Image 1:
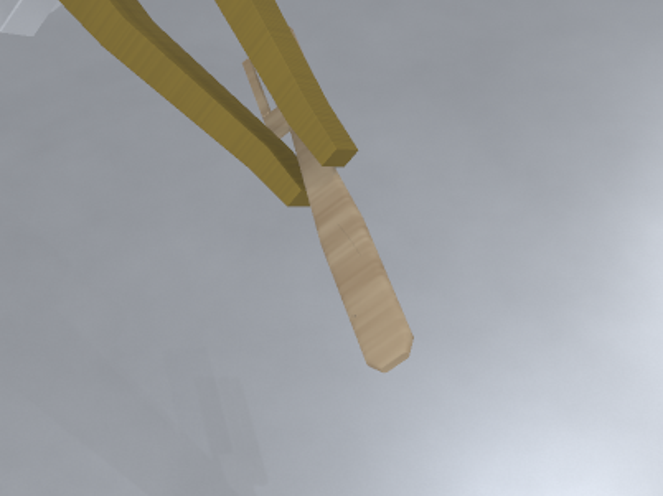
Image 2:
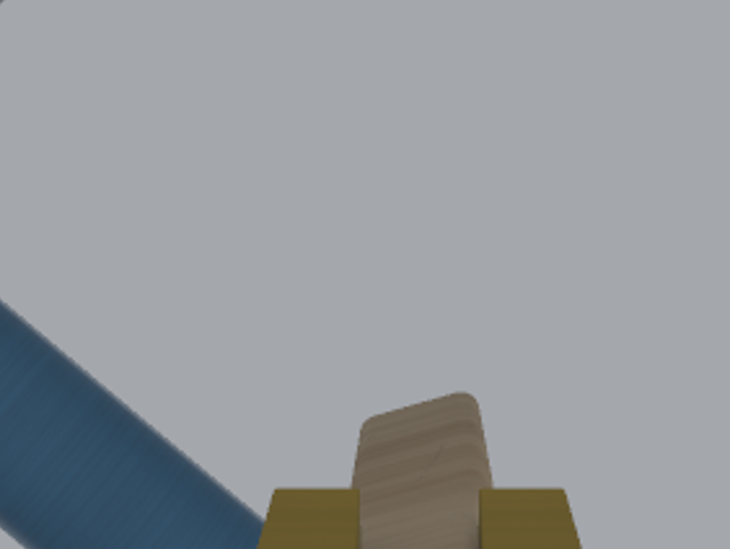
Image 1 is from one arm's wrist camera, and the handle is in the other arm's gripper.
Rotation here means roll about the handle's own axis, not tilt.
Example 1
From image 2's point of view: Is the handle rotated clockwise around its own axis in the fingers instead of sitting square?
No
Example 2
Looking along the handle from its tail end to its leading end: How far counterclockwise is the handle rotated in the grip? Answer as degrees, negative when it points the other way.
+16
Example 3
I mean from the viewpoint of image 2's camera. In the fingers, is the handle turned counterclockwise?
Yes
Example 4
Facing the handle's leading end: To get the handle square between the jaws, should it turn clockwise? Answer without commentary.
No
